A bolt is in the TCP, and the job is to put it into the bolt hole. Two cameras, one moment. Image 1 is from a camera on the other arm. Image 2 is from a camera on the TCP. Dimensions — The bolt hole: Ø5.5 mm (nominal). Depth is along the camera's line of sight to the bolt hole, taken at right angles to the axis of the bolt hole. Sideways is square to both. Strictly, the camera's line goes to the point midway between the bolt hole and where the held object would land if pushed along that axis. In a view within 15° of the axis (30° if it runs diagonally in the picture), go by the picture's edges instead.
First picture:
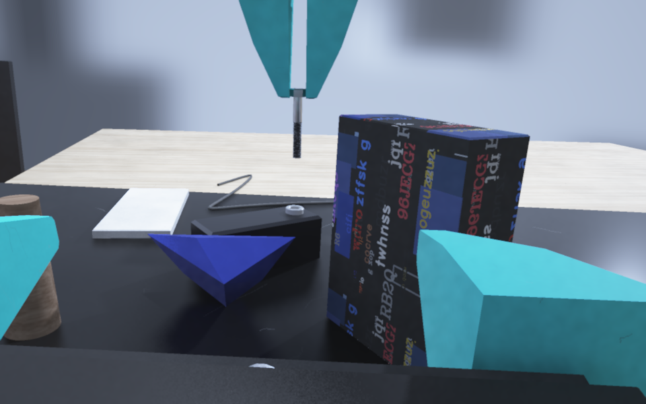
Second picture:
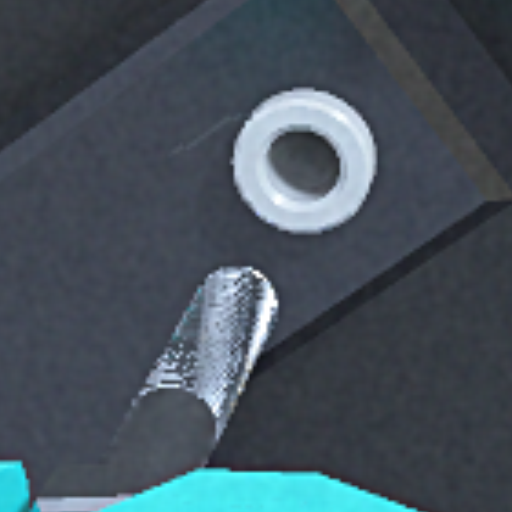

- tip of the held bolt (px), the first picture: (296, 157)
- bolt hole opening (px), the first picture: (294, 207)
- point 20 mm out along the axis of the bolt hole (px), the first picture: (296, 172)
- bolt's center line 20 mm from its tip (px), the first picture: (297, 120)
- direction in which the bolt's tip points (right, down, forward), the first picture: [-0.03, 0.96, 0.28]
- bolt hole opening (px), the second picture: (301, 168)
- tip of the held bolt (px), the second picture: (239, 301)
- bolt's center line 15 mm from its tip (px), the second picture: (188, 397)
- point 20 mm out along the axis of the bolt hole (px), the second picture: (258, 259)
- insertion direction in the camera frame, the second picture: [0.04, -0.37, 0.93]
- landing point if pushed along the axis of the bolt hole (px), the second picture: (302, 168)
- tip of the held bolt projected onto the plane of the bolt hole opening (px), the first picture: (294, 207)
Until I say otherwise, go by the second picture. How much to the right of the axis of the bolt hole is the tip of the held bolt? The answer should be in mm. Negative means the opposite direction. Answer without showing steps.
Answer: 0.1
